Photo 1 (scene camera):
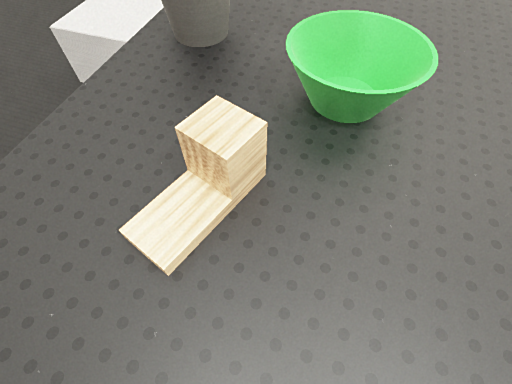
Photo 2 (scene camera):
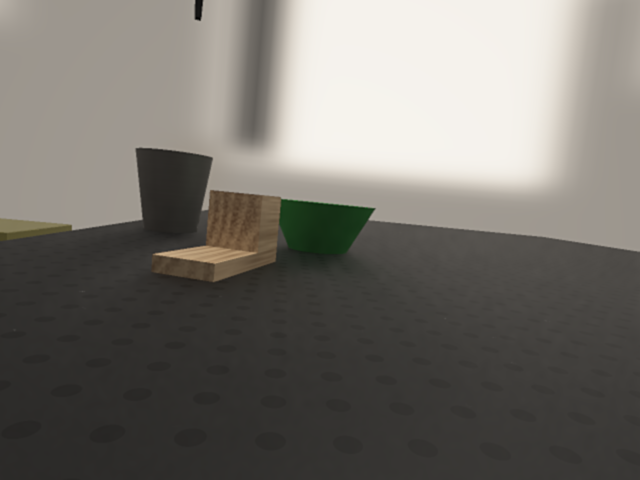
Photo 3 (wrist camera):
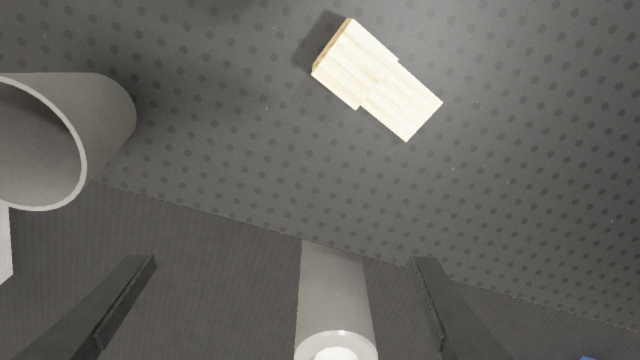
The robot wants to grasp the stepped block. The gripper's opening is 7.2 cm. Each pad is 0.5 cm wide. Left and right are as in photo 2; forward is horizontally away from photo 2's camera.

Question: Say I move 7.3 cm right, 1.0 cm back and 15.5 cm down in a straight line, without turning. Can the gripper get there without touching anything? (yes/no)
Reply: yes
